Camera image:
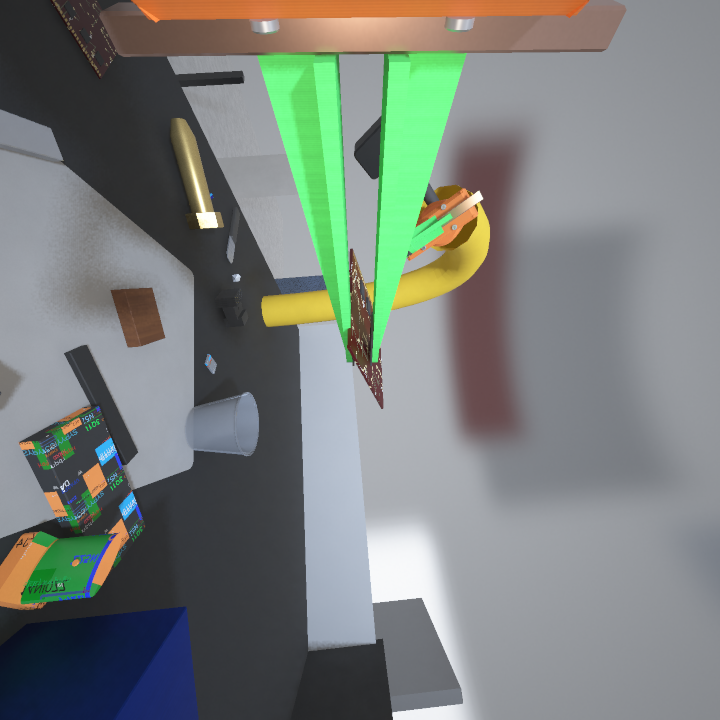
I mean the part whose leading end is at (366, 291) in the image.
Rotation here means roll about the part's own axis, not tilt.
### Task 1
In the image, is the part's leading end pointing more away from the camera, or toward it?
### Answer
Away
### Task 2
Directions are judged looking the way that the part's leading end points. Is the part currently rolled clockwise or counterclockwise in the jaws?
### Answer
Counterclockwise
